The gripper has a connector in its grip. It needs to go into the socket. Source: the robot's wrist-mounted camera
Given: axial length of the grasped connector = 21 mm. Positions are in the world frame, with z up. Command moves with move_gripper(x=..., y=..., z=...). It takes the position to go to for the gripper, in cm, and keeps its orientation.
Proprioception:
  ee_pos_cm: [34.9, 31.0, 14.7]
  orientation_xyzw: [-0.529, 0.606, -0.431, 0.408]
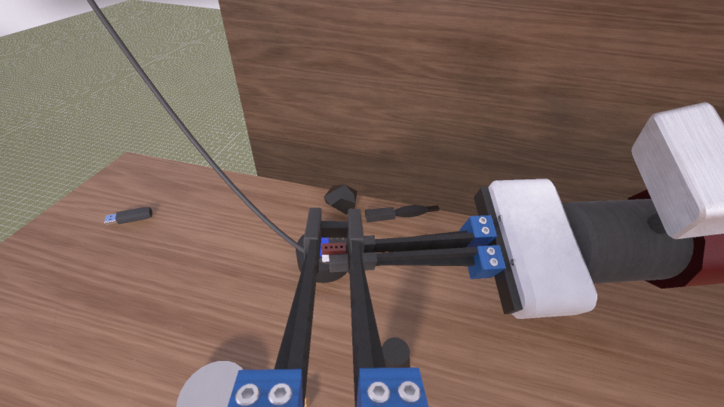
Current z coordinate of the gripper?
14.7

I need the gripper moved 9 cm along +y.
move_gripper(x=34.9, y=40.0, z=14.7)
